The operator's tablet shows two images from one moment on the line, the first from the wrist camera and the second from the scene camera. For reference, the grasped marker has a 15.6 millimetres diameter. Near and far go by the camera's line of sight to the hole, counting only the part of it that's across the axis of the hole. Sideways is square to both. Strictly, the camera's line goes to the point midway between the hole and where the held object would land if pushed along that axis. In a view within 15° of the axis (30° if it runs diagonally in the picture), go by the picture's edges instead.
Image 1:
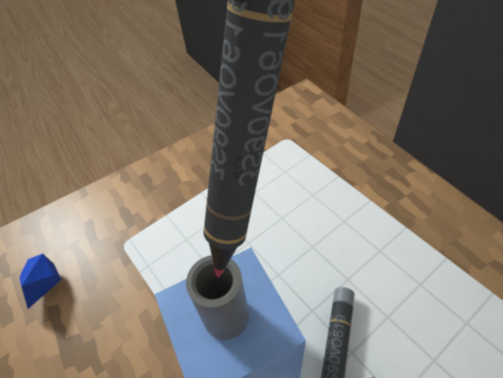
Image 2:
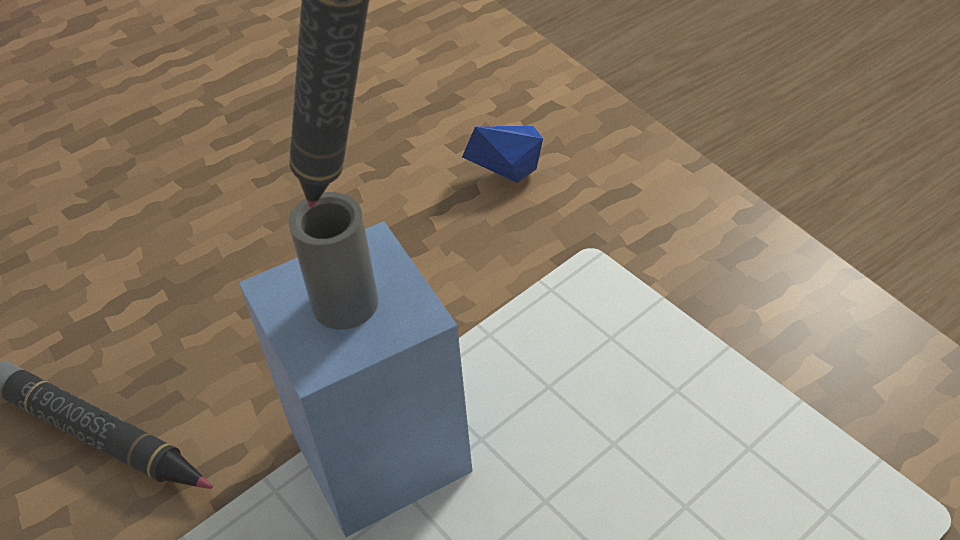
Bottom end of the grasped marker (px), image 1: (218, 275)
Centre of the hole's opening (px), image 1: (213, 279)
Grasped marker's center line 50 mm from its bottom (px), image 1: (234, 173)
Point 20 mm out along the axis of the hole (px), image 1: (206, 257)
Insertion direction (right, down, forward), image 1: [0.07, 0.62, 0.78]
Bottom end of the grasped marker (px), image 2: (311, 205)
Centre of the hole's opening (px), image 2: (325, 217)
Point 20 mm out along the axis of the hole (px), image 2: (314, 172)
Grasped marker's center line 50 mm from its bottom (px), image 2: (322, 108)
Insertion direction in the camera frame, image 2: [0.05, 0.66, 0.75]
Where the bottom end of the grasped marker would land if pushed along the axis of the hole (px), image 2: (316, 225)
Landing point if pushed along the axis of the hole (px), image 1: (221, 285)

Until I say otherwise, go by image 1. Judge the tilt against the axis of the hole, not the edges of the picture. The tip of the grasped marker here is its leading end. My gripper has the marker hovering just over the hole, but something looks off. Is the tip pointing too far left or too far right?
Too far left.

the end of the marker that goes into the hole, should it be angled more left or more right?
right

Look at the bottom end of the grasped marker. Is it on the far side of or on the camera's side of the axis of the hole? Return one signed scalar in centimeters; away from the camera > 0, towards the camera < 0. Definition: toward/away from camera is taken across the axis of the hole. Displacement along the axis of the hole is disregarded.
-0.36

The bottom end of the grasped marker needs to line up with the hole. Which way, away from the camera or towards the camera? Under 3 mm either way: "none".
Away

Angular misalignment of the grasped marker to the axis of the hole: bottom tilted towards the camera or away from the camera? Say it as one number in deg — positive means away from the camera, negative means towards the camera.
-9.2

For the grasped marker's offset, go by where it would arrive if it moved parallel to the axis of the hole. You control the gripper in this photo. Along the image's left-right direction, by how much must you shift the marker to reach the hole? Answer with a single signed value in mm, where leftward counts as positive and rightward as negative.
+2.3 mm

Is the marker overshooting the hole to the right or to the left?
right
